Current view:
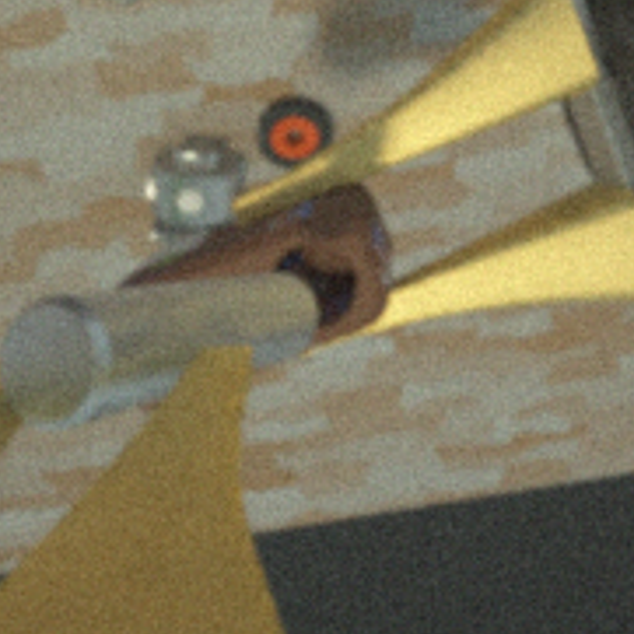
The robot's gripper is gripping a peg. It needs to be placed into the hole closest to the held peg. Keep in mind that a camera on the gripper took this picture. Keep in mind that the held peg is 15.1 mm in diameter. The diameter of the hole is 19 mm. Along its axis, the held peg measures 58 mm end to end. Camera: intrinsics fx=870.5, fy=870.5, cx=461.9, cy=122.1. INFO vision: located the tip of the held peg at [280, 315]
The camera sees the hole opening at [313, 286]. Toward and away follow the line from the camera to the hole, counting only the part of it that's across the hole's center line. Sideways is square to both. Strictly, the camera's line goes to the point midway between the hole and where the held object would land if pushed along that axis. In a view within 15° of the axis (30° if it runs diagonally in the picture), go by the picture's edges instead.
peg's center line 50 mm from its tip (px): [95, 354]
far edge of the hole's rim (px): [297, 326]
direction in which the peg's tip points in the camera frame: [0.25, 0.12, 0.96]
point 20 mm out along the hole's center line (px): [302, 316]
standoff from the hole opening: 32 mm
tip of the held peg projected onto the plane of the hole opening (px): [302, 267]
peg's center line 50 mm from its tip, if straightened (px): [221, 448]

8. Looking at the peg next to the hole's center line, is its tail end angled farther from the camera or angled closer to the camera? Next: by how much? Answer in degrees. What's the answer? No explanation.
closer, 5°

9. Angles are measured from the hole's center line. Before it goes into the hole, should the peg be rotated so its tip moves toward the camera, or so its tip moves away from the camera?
It should be rotated so its tip moves toward the camera.

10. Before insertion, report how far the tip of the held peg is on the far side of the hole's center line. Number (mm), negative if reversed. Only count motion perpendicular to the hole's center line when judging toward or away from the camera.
-3

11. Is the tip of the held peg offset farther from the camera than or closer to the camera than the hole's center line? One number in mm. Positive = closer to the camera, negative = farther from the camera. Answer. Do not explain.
+3

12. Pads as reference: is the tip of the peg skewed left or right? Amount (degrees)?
right, 18°

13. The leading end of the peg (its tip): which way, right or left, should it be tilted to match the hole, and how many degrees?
Left, 22°
